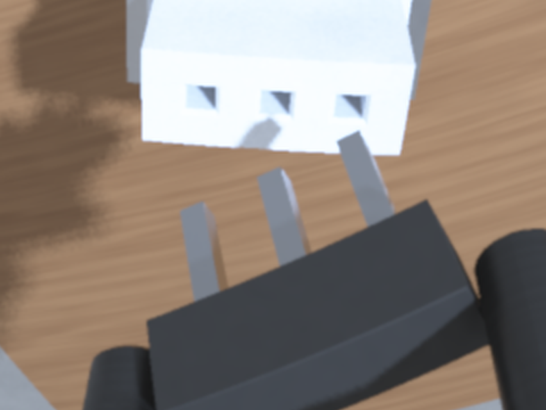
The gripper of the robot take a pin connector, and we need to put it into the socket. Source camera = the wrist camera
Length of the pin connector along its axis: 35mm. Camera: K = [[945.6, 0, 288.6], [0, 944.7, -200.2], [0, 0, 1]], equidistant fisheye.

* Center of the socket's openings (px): (275, 105)
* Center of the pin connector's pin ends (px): (273, 179)
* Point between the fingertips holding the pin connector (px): (322, 325)
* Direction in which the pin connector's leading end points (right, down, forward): [-0.19, -0.34, 0.92]
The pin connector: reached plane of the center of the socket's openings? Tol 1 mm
No
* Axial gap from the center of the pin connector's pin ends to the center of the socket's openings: 22.5 mm
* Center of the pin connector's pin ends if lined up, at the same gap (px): (273, 201)
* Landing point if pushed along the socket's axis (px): (275, 85)
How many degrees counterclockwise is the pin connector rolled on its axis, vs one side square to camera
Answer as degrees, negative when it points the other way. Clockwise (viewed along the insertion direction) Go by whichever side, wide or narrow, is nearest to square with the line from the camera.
14
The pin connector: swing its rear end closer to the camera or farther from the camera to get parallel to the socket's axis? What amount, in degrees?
1 degree closer
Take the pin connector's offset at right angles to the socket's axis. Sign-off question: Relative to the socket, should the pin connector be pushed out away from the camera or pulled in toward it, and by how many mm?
Out away from the camera, 4.2 mm
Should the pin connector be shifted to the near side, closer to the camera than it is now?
No
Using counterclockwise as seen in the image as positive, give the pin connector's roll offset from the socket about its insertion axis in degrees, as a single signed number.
29
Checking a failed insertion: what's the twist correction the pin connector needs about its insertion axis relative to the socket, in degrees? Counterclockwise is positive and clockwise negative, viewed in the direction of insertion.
-29°
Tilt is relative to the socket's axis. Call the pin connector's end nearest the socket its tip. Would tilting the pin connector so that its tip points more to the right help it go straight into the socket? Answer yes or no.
yes
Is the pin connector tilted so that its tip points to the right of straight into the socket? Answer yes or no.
no
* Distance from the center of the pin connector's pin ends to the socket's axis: 4.2 mm
